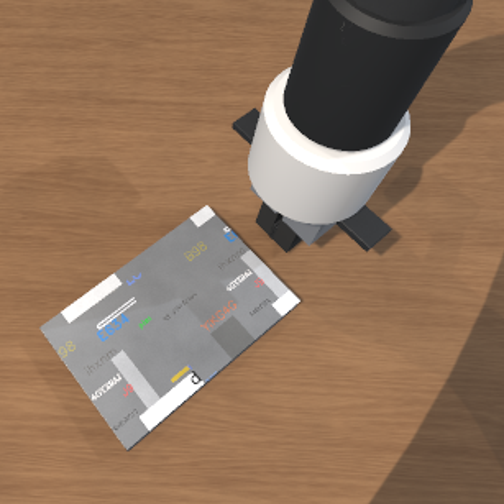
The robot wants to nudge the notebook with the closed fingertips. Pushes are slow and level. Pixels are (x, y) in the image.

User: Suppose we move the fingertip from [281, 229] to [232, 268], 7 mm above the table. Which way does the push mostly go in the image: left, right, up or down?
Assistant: left

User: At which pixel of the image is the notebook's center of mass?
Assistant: [171, 317]

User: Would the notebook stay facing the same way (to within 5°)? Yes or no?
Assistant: Yes
